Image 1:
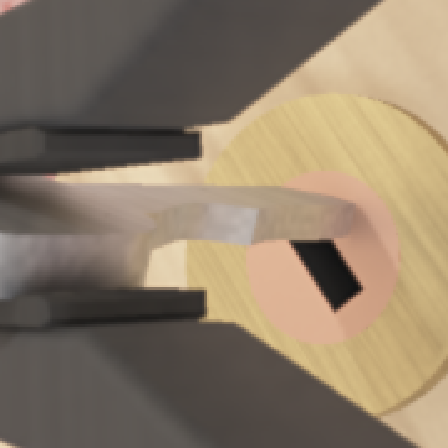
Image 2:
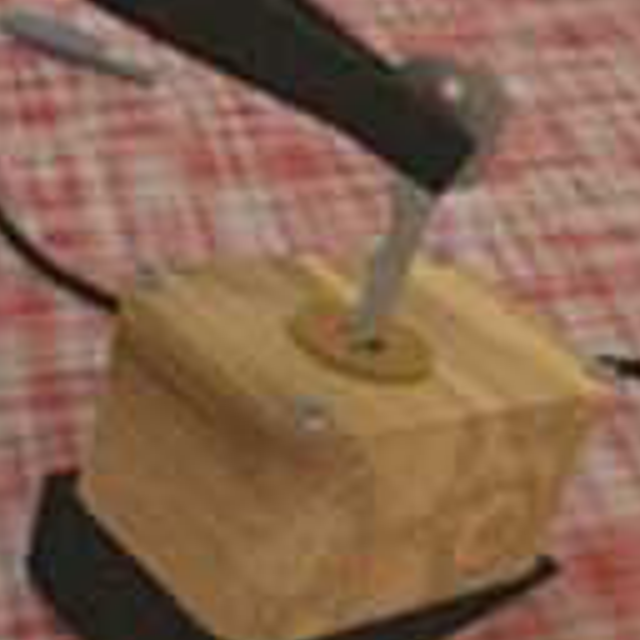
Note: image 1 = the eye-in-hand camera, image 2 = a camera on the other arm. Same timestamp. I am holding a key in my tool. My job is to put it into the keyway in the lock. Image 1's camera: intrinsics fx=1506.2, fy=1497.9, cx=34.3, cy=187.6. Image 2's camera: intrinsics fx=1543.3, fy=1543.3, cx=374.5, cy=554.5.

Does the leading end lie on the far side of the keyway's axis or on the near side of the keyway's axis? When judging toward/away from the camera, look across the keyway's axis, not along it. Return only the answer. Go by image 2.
Near side

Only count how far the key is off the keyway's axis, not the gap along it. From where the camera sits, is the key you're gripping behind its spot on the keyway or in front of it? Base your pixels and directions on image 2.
In front

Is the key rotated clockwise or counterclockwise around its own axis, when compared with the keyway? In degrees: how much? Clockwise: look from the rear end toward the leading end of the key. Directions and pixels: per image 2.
Counterclockwise, 36 degrees

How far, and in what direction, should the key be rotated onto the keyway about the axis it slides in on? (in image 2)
36 degrees clockwise

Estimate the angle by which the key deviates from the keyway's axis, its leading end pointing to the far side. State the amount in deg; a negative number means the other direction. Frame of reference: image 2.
-5

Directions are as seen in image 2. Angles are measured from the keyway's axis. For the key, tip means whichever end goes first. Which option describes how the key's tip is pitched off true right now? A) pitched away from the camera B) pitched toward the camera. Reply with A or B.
B

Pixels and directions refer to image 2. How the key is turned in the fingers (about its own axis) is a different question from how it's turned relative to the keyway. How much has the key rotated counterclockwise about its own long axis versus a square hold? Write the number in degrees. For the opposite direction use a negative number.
-17
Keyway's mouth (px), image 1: [320, 256]
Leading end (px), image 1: [339, 215]
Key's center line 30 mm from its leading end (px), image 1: [90, 217]
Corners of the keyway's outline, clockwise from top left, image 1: [278, 226], [307, 200], [365, 289], [334, 314]
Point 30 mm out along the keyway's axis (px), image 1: [91, 234]
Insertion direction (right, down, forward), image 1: [0.66, 0.09, 0.74]
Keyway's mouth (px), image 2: [364, 336]
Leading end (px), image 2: [356, 340]
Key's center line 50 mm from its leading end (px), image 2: [457, 76]
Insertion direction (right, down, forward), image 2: [-0.29, 0.80, 0.52]
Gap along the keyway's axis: 0.3 mm
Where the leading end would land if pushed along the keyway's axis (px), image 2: [355, 342]
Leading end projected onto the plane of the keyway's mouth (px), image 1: [341, 216]
